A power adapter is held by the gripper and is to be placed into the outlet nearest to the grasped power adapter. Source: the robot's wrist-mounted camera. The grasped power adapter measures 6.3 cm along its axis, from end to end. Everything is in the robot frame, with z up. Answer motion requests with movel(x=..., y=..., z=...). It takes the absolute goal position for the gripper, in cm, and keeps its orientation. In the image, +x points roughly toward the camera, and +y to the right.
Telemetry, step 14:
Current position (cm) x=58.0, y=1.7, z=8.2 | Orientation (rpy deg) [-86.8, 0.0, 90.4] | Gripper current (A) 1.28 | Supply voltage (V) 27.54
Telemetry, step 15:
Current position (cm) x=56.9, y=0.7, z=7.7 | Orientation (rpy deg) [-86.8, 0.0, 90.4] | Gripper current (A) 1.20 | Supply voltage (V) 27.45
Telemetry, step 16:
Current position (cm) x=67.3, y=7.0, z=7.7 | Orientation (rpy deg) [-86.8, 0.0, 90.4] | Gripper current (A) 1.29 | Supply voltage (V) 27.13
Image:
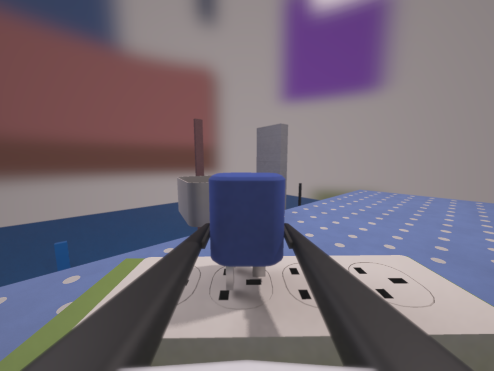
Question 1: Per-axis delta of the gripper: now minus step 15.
x=10.4, y=6.3, z=0.0
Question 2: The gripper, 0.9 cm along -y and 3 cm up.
movel(x=67.3, y=6.1, z=10.7)
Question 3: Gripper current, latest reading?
1.29 A
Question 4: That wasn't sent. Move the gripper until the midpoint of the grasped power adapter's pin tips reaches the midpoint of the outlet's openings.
movel(x=67.6, y=6.7, z=7.4)
